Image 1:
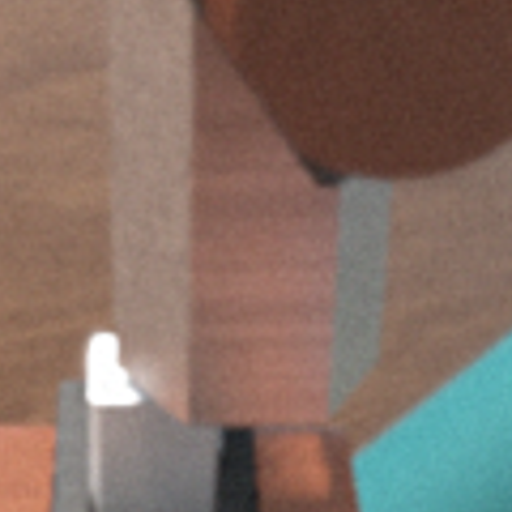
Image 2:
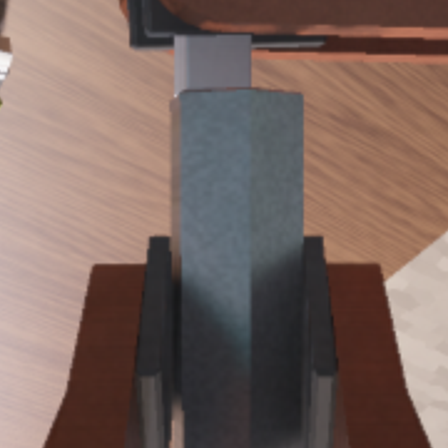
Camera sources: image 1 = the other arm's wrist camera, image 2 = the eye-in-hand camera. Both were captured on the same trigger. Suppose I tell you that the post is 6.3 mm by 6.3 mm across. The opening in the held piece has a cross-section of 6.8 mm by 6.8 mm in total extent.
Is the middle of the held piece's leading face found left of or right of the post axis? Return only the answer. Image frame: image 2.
right
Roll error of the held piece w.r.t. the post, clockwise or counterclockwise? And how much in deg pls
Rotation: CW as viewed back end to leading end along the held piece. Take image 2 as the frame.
3 deg counterclockwise
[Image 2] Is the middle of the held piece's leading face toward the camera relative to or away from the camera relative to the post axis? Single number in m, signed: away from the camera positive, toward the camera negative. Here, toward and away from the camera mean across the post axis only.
-0.004
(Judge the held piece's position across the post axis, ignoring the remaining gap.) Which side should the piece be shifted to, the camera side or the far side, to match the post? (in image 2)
The far side, 4 mm.
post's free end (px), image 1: (155, 368)
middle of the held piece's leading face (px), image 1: (246, 368)
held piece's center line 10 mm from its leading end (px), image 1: (252, 181)
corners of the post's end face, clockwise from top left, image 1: (93, 337), (216, 337), (220, 401), (90, 401)
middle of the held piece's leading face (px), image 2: (235, 95)
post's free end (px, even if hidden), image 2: (212, 93)
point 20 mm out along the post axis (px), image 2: (213, 299)
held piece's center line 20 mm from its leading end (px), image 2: (236, 309)
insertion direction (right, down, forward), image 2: [-0.01, -1.00, -0.08]
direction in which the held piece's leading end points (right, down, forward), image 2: [-0.01, -1.00, -0.08]
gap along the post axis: 0.001 m
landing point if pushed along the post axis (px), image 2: (235, 87)
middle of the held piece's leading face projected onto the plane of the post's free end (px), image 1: (246, 380)
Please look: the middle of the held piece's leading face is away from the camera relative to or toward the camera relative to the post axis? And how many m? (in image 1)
0.001 m toward
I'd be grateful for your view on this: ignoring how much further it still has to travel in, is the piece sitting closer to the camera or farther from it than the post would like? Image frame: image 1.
closer
